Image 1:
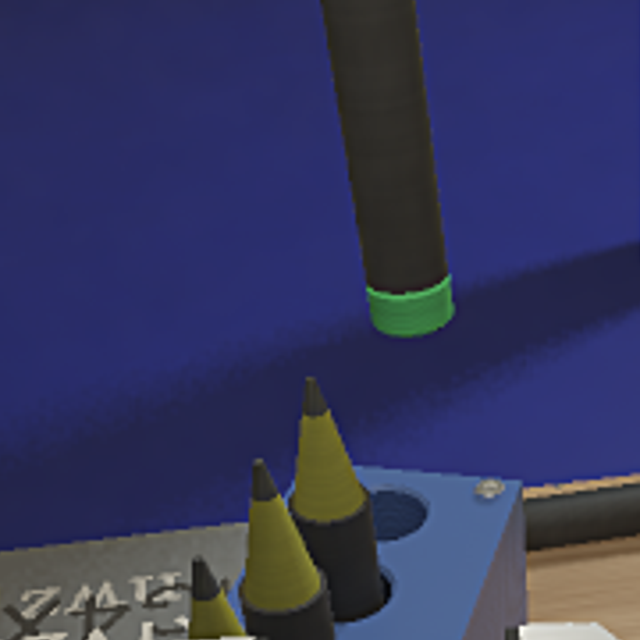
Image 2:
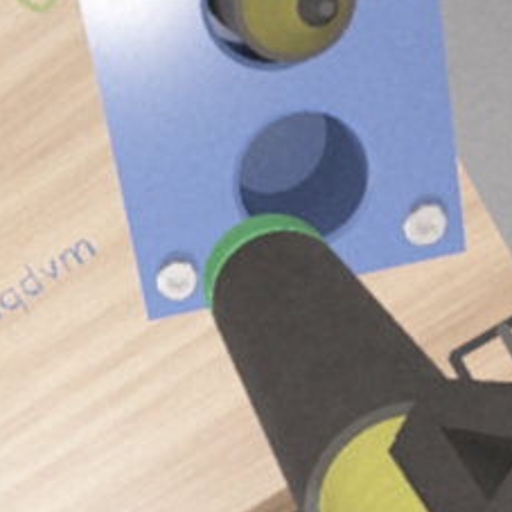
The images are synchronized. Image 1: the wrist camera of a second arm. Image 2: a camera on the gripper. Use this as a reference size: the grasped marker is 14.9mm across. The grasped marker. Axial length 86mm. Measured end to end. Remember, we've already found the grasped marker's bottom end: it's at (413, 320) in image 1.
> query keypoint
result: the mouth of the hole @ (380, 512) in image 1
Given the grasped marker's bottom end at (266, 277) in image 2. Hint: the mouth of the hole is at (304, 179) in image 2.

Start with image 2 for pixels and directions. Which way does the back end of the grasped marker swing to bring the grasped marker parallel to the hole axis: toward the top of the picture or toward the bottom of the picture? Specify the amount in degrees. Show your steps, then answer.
Leading end at (266, 277)
50 mm back along its center line: (372, 441)
If it were straight, that would be at (337, 432)
The difference has a component of 8.6 px toward the bottom of the picture
At about 11.95 px/mm, that's 8.6 / 11.95 = 0.7 mm
Its back end leans asin(0.7 / 50) = 1° that way, so its leading end points toward the top of the picture
So: Up, 1°
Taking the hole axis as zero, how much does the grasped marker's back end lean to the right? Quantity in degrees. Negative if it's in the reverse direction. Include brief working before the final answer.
Leading end at (266, 277)
50 mm back along its center line: (372, 441)
If it were straight, that would be at (337, 432)
The difference has a component of 36.6 px to the right
At about 12.85 px/mm, that's 36.6 / 12.85 = 2.8 mm
Its back end leans asin(2.8 / 50) = 3° that way, so its leading end points to the left
So: 3
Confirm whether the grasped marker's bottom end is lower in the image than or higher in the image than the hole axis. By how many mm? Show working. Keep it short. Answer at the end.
Leading end at (266, 277), hole at (304, 179)
Gap along the axis ≈ 42.5 mm
Pushed straight in, it lands at (233, 205)
Its miss has a component of 27.6 px toward the bottom of the picture
Scale that way ≈ 7.04 px/mm
Offset = 27.6 / 7.04 = 3.9 mm
So: Lower, 3.9 mm
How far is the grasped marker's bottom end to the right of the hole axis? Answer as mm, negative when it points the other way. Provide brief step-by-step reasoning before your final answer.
Leading end at (266, 277), hole at (304, 179)
Gap along the axis ≈ 42.5 mm
Pushed straight in, it lands at (233, 205)
Its miss has a component of 68.3 px to the left
Scale that way ≈ 6.98 px/mm
Offset = 68.3 / 6.98 = 9.8 mm
So: -9.8
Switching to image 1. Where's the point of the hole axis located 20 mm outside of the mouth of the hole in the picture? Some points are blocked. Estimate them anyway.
(369, 427)
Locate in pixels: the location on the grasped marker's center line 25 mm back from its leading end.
(394, 185)
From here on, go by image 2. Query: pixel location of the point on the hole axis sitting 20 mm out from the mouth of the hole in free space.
(325, 205)
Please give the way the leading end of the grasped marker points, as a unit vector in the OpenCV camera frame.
[0.00, -0.42, 0.91]
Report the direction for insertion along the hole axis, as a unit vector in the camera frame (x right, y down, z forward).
[0.06, -0.41, 0.91]
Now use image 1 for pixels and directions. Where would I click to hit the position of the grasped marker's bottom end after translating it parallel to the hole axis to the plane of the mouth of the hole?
(432, 513)
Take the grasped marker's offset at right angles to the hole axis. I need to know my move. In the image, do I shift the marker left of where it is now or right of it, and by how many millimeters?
Left of it, 10.3 mm
